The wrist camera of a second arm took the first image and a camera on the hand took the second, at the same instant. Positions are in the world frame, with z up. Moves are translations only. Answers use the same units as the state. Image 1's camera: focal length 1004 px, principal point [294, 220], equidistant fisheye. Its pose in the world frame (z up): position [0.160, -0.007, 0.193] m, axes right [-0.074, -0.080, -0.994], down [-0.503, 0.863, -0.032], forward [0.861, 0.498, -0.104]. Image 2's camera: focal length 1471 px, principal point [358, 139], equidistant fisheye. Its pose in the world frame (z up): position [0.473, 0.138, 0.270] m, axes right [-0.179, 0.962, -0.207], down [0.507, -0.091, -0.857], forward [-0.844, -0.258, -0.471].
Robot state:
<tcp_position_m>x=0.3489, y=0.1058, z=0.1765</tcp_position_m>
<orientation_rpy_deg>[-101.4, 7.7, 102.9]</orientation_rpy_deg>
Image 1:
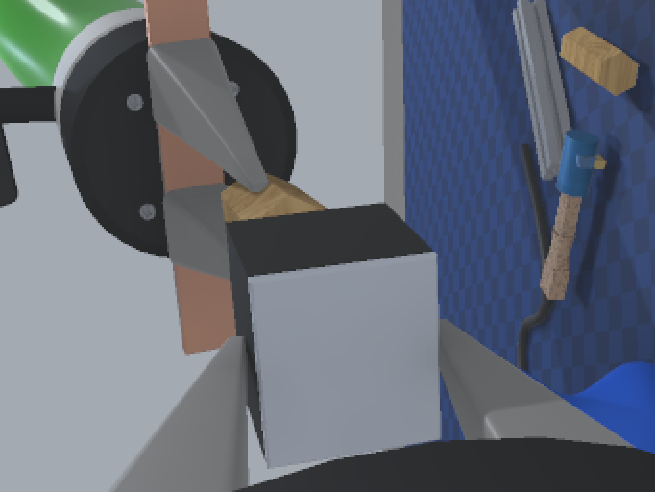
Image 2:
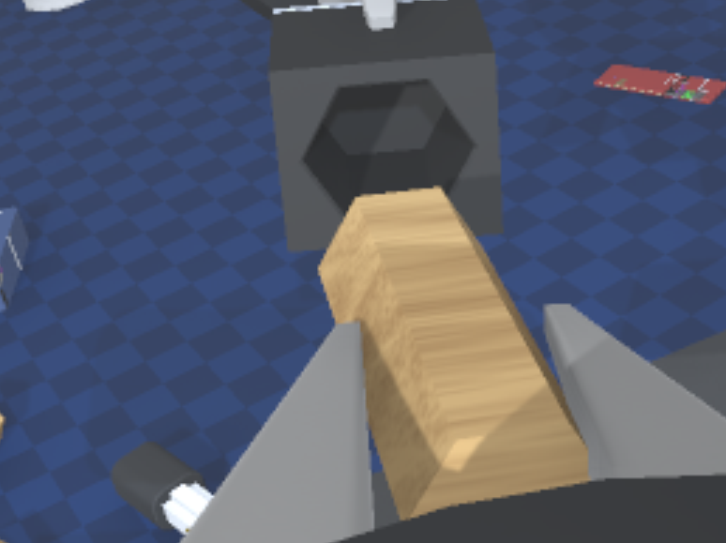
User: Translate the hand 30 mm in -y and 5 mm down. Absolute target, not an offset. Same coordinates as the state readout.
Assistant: x=0.3489, y=0.0758, z=0.1715
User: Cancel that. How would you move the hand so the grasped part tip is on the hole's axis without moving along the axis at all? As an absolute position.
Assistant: x=0.3486, y=0.1061, z=0.1785
